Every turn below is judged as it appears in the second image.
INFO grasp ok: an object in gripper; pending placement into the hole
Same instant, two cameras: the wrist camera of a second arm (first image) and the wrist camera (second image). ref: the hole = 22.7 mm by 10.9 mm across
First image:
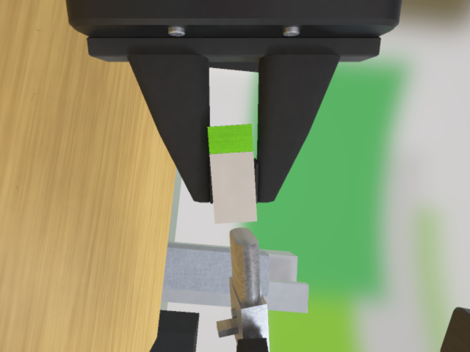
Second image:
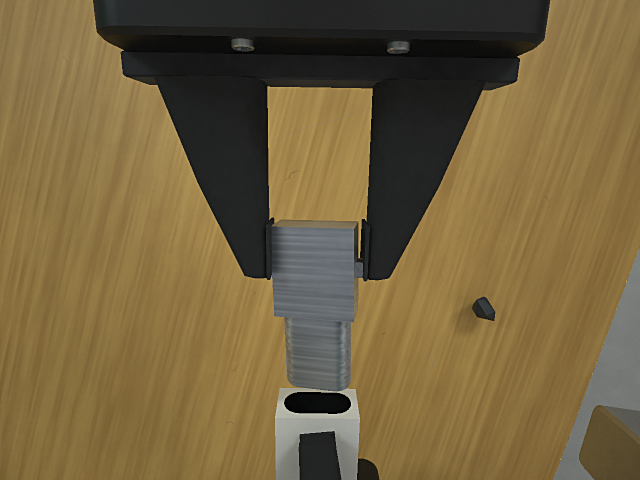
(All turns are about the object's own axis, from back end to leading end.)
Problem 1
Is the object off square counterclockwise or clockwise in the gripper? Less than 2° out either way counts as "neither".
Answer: Clockwise

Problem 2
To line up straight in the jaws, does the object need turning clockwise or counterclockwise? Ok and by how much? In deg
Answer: Counterclockwise, 12°
